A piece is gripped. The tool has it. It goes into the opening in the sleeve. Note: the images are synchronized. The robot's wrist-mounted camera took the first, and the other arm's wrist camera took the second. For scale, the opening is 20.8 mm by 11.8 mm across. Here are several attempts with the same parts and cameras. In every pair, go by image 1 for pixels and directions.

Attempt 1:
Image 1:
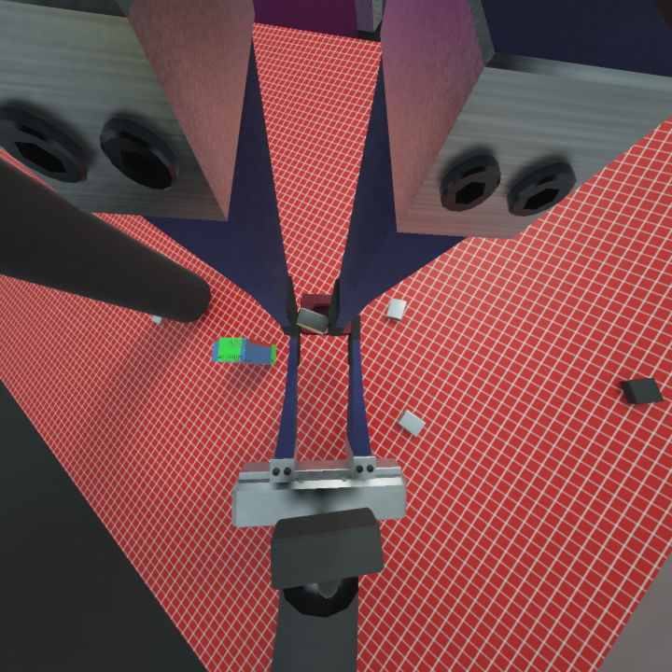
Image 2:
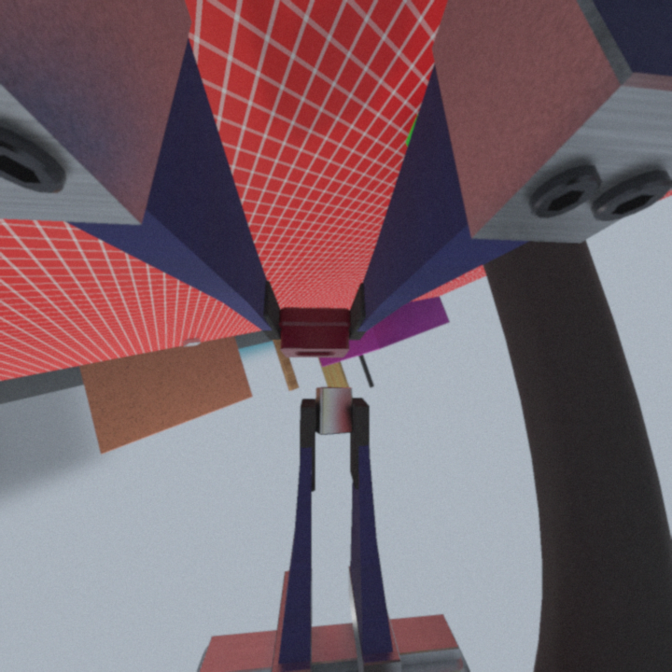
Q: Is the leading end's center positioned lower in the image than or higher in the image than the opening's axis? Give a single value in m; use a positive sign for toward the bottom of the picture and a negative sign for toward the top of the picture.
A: 0.009
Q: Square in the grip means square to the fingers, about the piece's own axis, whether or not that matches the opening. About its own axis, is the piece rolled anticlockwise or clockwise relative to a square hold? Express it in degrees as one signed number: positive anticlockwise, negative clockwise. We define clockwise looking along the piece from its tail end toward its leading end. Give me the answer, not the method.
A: -18.8
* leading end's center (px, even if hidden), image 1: [312, 323]
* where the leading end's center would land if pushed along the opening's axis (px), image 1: [312, 325]

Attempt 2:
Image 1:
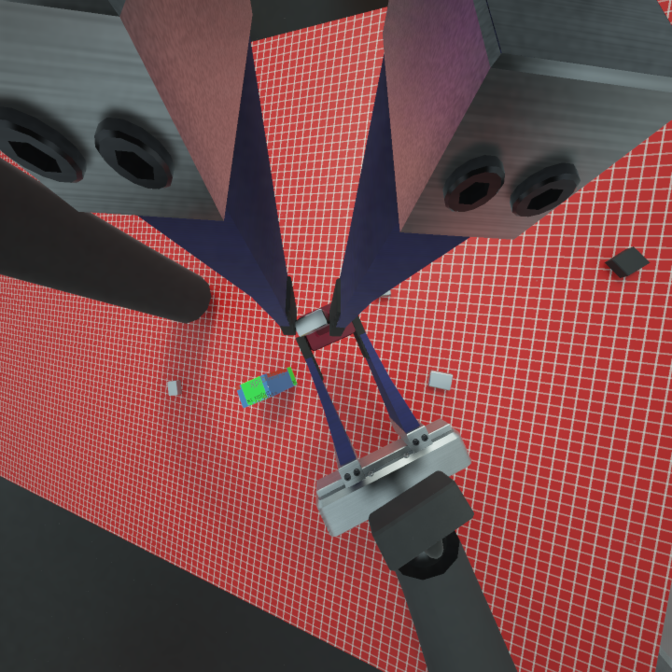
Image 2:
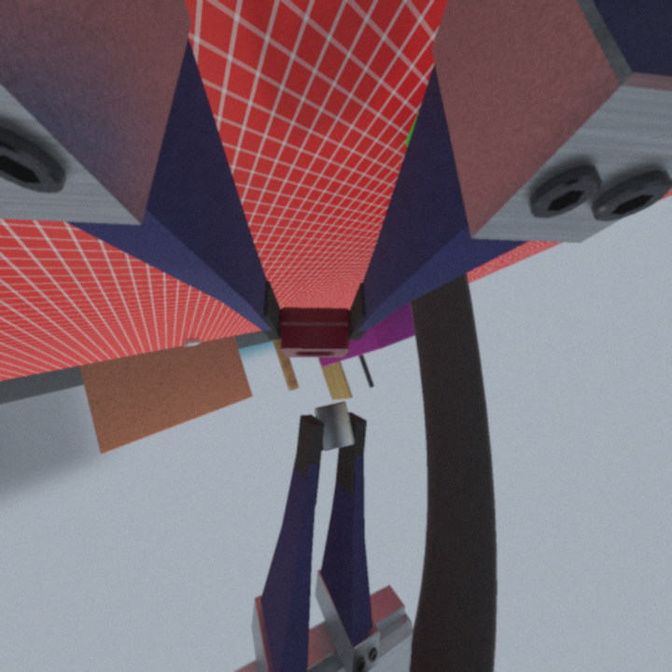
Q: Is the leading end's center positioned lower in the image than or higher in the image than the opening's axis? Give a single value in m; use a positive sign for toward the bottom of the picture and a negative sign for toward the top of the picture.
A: 0.001
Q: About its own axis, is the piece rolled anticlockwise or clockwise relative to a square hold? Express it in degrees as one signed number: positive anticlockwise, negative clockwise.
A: 27.0
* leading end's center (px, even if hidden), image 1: [316, 322]
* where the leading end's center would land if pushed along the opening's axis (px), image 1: [316, 325]
